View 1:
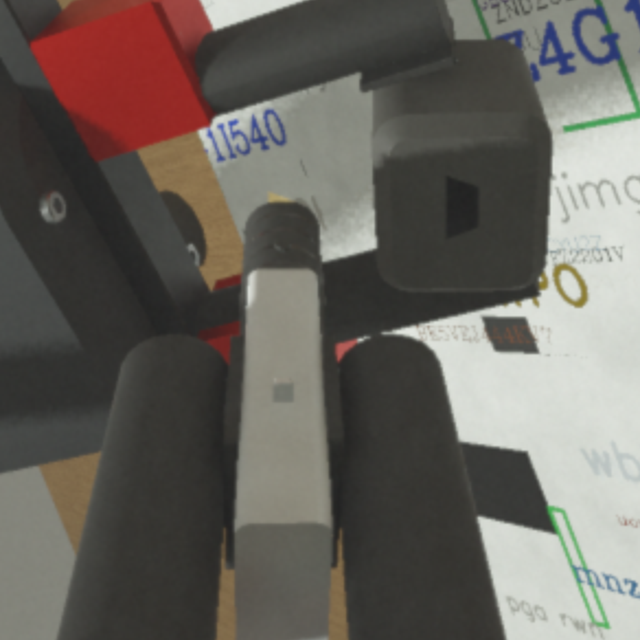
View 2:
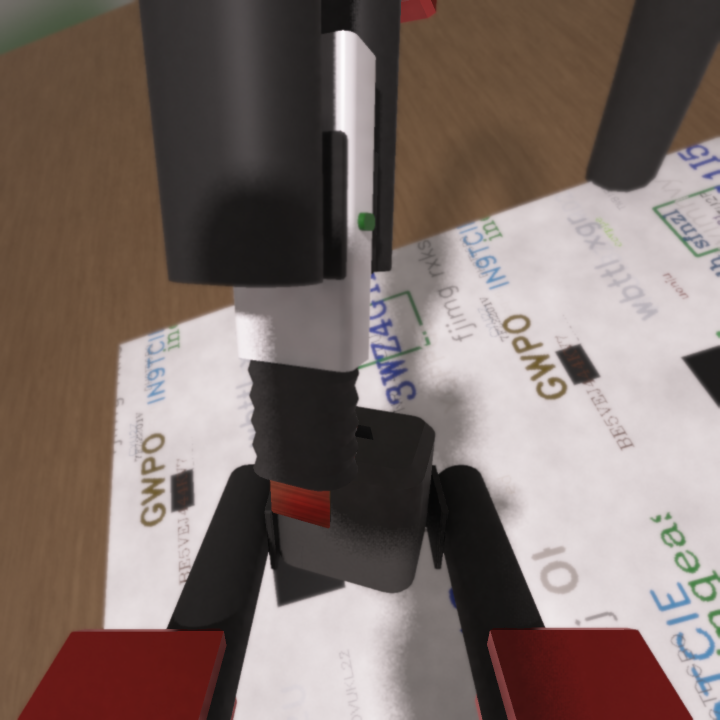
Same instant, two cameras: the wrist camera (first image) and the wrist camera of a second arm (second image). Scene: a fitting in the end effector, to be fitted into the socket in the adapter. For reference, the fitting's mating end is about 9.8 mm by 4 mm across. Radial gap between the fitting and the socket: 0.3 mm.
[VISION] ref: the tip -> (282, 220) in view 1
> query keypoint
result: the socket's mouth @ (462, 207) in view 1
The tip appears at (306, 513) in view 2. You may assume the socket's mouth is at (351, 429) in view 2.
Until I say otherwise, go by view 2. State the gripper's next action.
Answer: Tilt the fitting's rear end 6° toward the viewer, pivoting on its tip. Turn it 5° anticlockwise, as seen from its rear end. Shift the fitting 8 mm to the right and 24 mm away from the viewer. Then slide it straight in.
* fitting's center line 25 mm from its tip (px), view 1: (282, 332)
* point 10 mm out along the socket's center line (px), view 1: (468, 250)
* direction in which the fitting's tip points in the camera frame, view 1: [-0.04, -0.39, 0.92]
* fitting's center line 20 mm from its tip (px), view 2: (303, 388)
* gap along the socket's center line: 0 mm
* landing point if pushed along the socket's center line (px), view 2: (306, 515)
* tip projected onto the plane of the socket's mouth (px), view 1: (282, 218)
